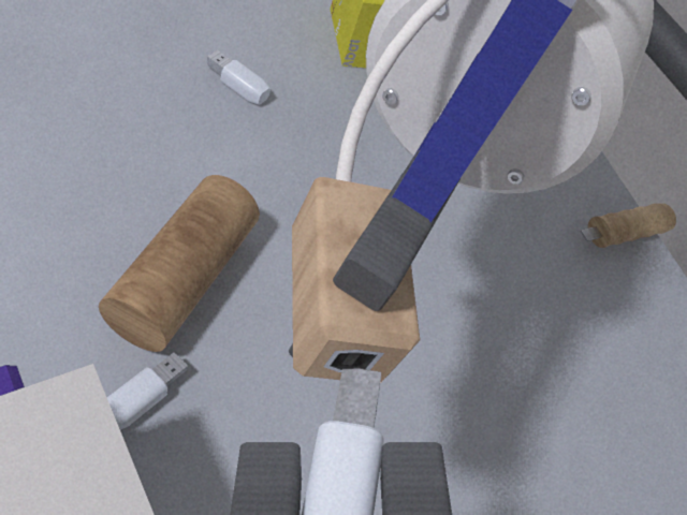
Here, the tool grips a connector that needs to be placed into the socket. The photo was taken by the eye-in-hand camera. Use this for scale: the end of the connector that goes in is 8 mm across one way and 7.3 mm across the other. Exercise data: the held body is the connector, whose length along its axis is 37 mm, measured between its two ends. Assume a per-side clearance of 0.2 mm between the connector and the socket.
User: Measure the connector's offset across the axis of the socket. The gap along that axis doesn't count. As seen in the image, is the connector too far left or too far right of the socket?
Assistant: Too far right
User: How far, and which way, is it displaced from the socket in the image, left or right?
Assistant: 1.6 mm right
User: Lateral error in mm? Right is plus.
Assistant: 1.6 mm
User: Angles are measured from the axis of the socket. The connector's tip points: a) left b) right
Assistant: b
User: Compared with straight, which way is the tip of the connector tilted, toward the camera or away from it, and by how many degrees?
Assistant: Away from the camera, 4.5°
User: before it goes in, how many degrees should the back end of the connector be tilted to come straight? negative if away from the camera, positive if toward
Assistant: -4.5°
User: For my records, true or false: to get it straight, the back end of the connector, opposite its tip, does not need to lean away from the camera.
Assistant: False
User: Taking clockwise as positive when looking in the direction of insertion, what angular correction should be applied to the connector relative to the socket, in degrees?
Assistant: 19.5°
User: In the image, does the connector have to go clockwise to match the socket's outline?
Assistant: Yes.
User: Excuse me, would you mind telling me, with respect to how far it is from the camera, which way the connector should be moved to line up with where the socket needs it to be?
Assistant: Farther from the camera
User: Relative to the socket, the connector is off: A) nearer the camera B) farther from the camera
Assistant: A
